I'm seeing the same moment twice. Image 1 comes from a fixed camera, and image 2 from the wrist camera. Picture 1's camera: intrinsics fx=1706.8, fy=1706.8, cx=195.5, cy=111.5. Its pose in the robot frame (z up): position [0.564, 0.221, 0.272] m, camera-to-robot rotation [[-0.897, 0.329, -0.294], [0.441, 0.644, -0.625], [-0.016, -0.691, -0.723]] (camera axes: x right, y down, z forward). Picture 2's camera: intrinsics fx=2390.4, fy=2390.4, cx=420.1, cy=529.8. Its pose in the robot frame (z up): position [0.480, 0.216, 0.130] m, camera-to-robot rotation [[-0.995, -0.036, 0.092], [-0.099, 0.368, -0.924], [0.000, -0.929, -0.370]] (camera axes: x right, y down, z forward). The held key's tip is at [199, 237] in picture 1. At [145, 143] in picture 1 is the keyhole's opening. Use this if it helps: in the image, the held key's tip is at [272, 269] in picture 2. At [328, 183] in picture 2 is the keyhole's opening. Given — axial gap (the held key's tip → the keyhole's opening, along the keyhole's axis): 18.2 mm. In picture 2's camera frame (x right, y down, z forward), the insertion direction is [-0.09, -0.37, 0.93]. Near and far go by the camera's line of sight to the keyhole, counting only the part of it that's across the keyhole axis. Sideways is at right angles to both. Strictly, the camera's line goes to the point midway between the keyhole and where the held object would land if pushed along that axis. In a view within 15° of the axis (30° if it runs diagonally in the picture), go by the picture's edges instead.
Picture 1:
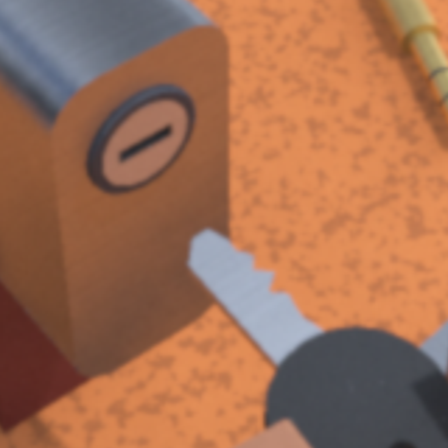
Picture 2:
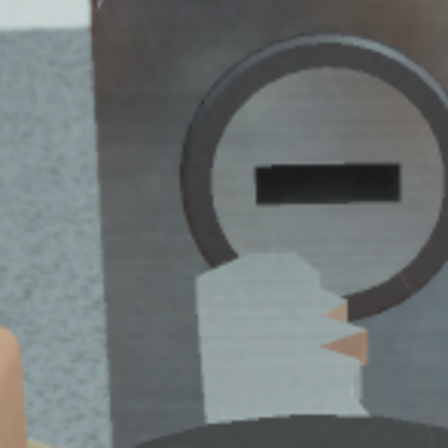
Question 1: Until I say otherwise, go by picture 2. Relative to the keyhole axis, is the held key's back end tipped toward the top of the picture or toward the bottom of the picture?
Down
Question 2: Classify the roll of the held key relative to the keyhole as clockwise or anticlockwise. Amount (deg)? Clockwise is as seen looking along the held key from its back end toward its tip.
0°
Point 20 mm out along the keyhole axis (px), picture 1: [232, 229]
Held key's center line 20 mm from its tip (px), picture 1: [295, 343]
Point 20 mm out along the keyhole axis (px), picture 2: [348, 268]
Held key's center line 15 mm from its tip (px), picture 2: [290, 388]
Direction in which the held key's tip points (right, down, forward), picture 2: [-0.11, -0.49, 0.86]
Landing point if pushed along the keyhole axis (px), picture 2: [262, 192]
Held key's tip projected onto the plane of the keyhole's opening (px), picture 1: [121, 158]
